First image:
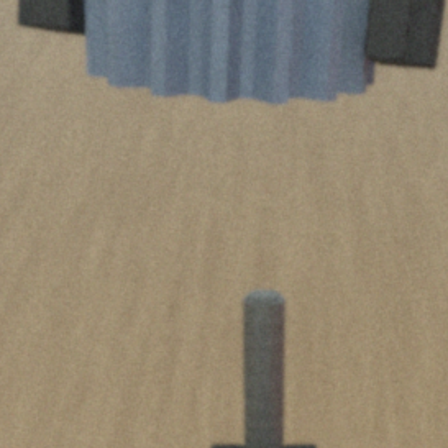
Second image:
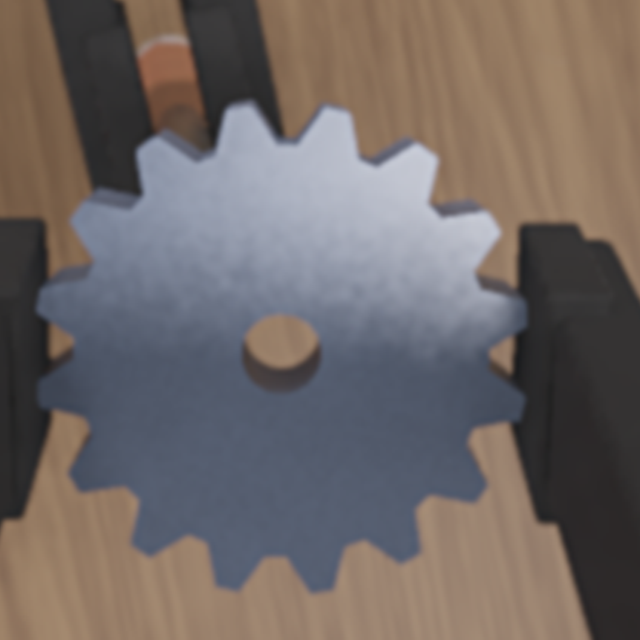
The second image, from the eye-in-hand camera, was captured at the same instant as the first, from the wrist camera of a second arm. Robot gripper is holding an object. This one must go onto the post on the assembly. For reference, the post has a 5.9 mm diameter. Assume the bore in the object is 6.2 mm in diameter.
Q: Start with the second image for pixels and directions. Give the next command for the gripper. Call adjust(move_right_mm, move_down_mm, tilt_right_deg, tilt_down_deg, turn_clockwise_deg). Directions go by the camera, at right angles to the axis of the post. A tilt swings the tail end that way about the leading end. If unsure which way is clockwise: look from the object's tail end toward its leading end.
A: adjust(-6.5, -8.7, 4, 3, 0)
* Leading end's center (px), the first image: (230, 74)
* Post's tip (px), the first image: (263, 293)
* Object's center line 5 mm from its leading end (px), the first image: (231, 33)
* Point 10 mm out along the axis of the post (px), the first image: (263, 219)
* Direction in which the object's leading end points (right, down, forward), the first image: [-0.06, 0.86, 0.50]
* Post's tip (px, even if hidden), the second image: (193, 184)
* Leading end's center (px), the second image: (281, 330)
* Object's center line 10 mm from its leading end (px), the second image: (281, 348)
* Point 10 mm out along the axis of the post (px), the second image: (196, 198)
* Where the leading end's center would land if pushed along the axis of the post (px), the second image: (262, 275)
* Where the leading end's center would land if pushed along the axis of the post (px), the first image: (232, 274)
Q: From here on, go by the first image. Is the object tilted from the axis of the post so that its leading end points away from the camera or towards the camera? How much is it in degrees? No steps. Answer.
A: Away, 4°
